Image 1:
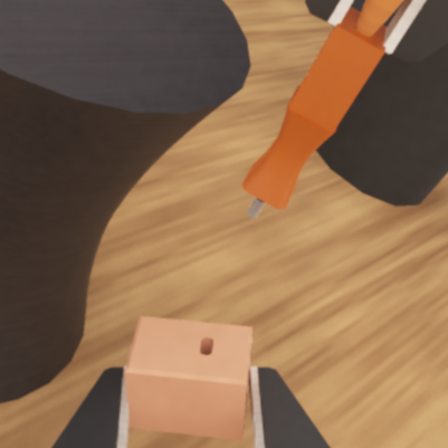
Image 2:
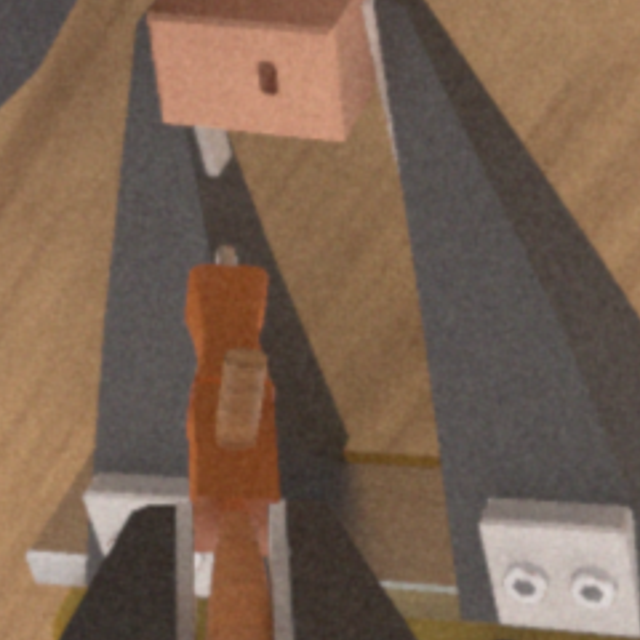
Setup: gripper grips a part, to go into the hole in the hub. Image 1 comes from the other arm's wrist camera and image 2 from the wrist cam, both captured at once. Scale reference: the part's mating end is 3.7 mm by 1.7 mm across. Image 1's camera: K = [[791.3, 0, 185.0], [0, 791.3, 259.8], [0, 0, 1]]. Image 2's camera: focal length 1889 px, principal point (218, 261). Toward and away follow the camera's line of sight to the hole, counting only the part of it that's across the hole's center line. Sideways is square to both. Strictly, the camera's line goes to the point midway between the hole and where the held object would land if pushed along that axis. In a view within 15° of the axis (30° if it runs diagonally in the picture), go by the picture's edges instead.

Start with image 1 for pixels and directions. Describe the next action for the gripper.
Swing the part's back end 21° left and 6° to the far side, pivoting on its leading end. Turn it 12° counterclockwise, as seen from its back end. Shift the part 7 mm left and 1 mm to the far side. Then push it straight in.
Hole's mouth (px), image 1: (206, 346)
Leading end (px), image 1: (254, 210)
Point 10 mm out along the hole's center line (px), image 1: (207, 305)
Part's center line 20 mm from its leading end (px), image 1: (315, 109)
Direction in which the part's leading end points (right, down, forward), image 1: [-0.35, 0.63, 0.69]
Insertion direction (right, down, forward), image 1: [0.00, 0.76, 0.65]
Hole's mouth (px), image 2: (267, 78)
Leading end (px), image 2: (224, 260)
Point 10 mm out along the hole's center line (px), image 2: (235, 128)
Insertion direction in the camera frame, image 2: [0.35, -0.59, 0.73]
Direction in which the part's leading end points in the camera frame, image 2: [-0.02, -0.64, 0.77]
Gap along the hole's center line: 31 mm
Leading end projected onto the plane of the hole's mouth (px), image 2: (328, 87)
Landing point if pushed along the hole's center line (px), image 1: (244, 351)
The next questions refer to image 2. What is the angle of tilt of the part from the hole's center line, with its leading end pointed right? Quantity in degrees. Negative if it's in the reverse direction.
-20
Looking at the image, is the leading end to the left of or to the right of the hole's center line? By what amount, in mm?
6 mm right
